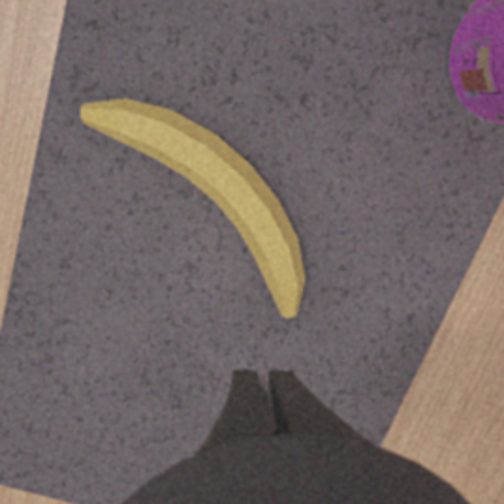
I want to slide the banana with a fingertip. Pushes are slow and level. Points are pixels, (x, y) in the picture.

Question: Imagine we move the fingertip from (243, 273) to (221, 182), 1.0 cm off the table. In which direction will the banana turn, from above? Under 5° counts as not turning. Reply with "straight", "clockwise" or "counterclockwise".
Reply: counterclockwise
